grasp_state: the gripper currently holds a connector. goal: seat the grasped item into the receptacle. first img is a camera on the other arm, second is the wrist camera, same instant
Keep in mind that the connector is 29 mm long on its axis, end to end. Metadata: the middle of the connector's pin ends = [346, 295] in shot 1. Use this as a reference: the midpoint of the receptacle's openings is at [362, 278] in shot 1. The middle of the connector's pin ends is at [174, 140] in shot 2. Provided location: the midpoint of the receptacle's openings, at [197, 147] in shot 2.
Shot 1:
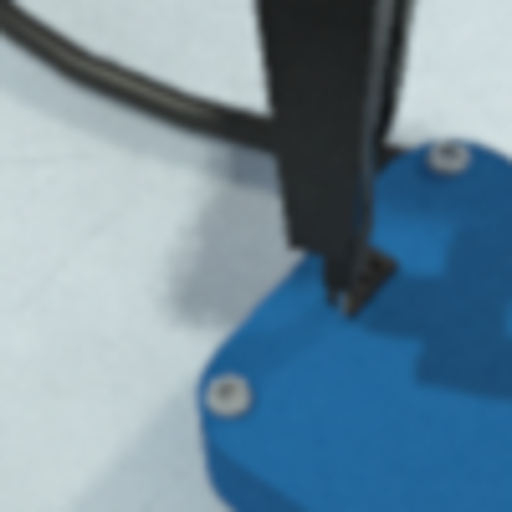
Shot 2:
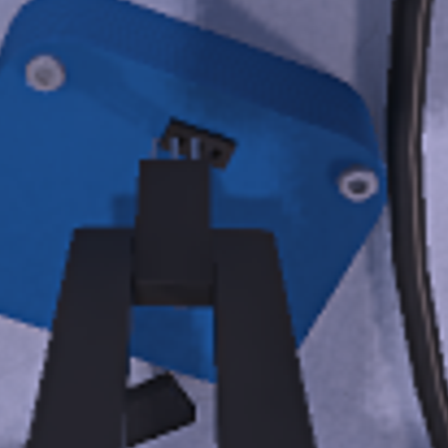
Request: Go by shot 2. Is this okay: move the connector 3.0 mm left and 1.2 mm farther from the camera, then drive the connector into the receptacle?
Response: Not yet. That move goes the wrong way. Turn the connector 22° clockwise, as seen from its rear end. Move the connector 3.0 mm right and 1.2 mm farther from the camera. Then guide it straight in.
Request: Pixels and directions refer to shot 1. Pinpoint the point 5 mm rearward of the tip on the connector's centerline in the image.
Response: [347, 271]
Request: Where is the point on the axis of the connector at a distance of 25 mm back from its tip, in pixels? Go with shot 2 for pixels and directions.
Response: [173, 269]
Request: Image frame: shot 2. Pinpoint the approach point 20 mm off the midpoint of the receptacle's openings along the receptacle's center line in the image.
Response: [199, 248]
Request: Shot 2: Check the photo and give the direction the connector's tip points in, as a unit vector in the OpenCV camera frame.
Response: [0.02, -0.42, 0.91]
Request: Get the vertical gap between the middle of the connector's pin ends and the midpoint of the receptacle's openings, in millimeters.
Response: 0.2 mm
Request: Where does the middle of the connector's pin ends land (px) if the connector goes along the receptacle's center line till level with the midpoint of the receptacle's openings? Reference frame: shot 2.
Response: [174, 139]
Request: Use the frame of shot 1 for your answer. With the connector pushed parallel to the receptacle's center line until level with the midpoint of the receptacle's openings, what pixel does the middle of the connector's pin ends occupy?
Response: [346, 296]
